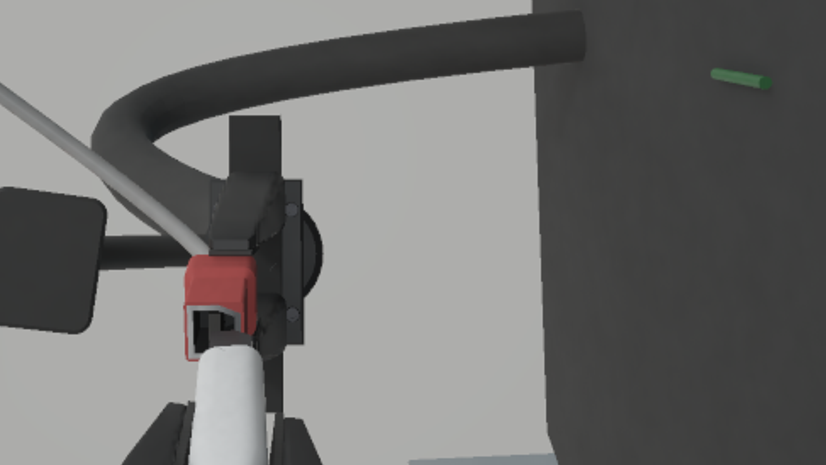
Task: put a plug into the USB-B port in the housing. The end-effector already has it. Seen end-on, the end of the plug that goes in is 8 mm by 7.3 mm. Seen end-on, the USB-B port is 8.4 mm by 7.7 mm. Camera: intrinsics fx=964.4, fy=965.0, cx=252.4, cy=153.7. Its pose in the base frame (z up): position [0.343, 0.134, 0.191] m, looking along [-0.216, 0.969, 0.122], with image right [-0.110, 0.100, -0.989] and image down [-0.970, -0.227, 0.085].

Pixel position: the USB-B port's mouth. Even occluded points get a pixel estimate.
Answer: [214, 331]
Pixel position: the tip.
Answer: [232, 350]
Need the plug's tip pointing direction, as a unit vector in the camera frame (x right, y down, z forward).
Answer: [-0.01, -0.22, 0.98]
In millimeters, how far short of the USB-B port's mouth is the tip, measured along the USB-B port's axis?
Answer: 4.1 mm
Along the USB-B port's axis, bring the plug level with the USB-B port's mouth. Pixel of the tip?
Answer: [234, 341]
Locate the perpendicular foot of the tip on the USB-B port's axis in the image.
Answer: [212, 341]
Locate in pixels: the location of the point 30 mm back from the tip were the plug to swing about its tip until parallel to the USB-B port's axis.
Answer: [220, 434]
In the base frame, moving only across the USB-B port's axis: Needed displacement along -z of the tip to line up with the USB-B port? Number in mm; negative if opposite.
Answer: -3.4
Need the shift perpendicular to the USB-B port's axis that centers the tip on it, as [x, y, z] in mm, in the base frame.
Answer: [2.2, -0.2, 3.4]
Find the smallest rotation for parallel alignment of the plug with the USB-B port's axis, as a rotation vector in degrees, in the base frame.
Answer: [-3, 0, 0]
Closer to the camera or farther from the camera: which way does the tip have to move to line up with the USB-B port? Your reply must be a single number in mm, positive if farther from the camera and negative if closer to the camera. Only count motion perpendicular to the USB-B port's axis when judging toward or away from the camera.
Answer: -1.1
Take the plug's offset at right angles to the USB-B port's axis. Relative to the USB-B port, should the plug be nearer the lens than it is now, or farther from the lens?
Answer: Nearer
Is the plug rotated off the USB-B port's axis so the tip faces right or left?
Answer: left
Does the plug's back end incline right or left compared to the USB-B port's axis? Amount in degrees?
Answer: right, 3°
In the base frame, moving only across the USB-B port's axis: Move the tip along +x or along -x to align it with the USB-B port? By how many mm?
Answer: +x, 2.2 mm
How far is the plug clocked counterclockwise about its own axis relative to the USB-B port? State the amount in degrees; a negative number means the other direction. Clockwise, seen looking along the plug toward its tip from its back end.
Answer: 2
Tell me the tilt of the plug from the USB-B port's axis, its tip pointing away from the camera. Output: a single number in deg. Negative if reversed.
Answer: 1
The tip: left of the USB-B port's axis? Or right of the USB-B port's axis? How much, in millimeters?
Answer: right, 3.9 mm
